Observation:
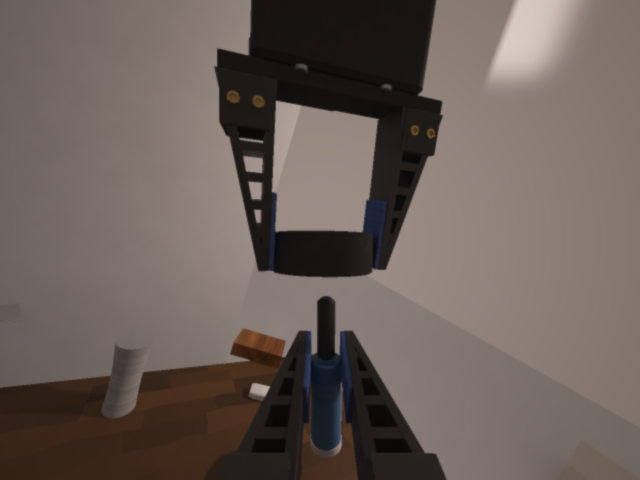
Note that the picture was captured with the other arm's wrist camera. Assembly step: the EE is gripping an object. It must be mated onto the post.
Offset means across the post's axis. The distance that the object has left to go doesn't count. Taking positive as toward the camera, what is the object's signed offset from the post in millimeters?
-7.6 mm
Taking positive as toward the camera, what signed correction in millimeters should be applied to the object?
+7.6 mm
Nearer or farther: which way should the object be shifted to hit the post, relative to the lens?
Nearer
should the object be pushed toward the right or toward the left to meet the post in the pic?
toward the right
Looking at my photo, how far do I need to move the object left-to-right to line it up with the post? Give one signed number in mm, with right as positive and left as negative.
+2.0 mm
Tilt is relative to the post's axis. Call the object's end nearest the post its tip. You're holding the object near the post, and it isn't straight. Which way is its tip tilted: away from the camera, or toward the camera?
toward
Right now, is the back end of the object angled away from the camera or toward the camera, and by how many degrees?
Away from the camera, 5 degrees
